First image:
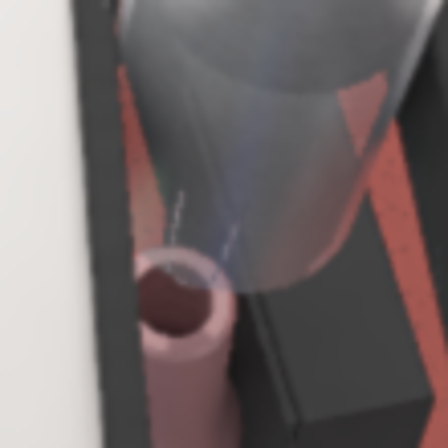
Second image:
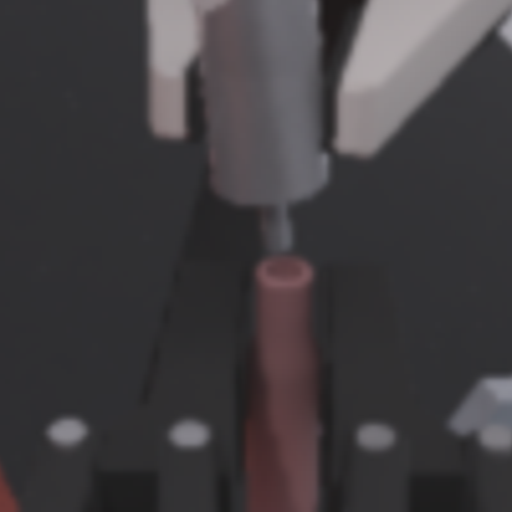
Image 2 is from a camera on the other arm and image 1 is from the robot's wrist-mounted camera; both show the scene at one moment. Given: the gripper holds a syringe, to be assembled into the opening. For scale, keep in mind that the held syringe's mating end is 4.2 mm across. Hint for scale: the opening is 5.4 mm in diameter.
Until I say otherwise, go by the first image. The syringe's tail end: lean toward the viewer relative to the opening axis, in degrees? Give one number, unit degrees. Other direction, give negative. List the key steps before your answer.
Tip at (194, 263)
20 mm back along its center line: (249, 80)
If it were straight, that would be at (215, 75)
The difference has a component of 0.1 px away from the viewer
At about 14.66 px/mm, that's 0.1 / 14.66 = 0.0 mm
Its tail end leans asin(0.0 / 20) = 0° that way
Answer: 0
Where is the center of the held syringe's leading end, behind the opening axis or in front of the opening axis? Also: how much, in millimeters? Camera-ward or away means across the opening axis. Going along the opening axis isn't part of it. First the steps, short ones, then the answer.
The first image: tip at (194, 263), opening at (173, 299)
The second image: tip at (277, 247), opening at (284, 270)
Let g be the gap along the axis, d the offset away from the first image's camera, and s the offset to the right in the first image
s ≈ 1.1 mm
In the first image it looks 2.3 mm out along the axis: 0.49 g + 0.87 d - 0.01 s = 2.3
In the second image it looks 3.3 mm out along the axis: 0.84 g - 0.51 d + 0.2 s = 3.3
Solving: g = 3.9 mm, d = 0.4 mm
Answer: Behind, 0.4 mm
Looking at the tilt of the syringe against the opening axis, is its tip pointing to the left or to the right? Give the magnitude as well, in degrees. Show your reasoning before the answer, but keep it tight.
Tip at (194, 263)
20 mm back along its center line: (249, 80)
If it were straight, that would be at (215, 75)
The difference has a component of 34.0 px to the right
At about 17.77 px/mm, that's 34.0 / 17.77 = 1.9 mm
Its tail end leans asin(1.9 / 20) = 5° that way, so its tip points to the left
Answer: Left, 5 degrees
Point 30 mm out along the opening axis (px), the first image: (203, 12)
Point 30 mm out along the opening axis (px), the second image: (287, 82)
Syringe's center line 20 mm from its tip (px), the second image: (265, 121)
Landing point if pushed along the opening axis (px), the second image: (276, 270)
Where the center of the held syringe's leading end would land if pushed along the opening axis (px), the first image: (190, 295)
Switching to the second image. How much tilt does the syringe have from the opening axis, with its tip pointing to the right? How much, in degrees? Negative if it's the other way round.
5
